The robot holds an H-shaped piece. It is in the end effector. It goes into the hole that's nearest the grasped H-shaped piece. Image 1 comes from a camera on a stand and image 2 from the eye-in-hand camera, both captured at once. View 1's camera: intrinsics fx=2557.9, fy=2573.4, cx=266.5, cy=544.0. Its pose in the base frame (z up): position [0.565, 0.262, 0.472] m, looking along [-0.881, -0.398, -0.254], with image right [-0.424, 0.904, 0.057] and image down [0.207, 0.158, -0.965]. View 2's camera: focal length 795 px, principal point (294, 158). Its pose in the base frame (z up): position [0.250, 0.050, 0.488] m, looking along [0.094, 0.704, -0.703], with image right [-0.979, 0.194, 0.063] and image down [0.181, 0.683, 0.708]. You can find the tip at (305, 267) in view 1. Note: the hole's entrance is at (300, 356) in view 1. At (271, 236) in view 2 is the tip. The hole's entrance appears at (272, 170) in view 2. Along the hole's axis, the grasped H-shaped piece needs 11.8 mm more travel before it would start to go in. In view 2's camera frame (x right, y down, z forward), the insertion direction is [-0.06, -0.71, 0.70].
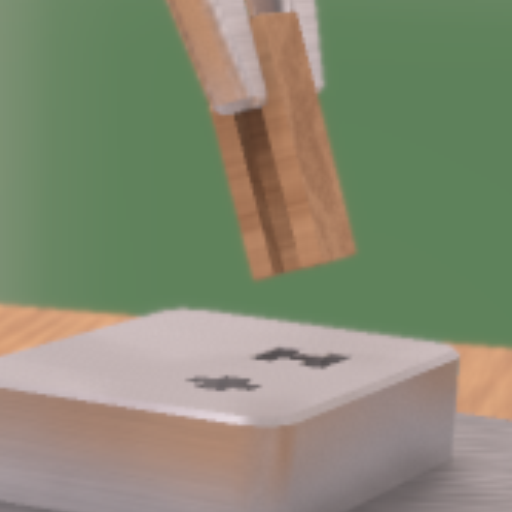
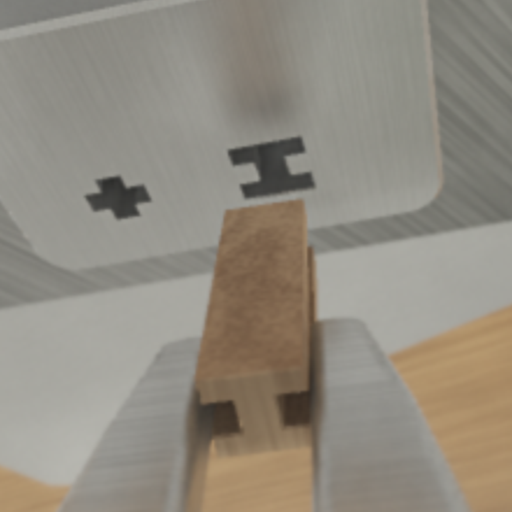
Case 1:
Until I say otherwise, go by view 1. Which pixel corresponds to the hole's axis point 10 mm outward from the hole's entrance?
(304, 280)

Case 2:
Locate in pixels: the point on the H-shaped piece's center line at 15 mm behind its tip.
(276, 153)

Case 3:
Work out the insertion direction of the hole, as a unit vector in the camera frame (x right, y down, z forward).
[-0.06, 0.97, 0.25]

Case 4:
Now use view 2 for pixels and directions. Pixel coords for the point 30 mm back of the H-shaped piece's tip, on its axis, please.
(259, 401)

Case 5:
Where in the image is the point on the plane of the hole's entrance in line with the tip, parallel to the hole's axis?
(268, 172)

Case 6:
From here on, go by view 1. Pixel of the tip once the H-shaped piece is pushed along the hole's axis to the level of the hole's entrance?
(300, 357)

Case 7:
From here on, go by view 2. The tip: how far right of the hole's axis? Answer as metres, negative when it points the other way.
-0.0006

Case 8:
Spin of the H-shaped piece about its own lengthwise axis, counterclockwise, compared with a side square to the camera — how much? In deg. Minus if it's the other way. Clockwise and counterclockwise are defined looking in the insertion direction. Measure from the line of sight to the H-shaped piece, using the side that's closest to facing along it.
14.5

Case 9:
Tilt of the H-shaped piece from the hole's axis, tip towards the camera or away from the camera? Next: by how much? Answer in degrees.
away, 18.9 degrees

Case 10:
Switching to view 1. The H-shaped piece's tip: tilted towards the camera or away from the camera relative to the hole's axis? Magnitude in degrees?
towards, 7.5 degrees

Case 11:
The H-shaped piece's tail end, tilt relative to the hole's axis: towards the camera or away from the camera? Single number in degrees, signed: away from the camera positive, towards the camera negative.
7.5
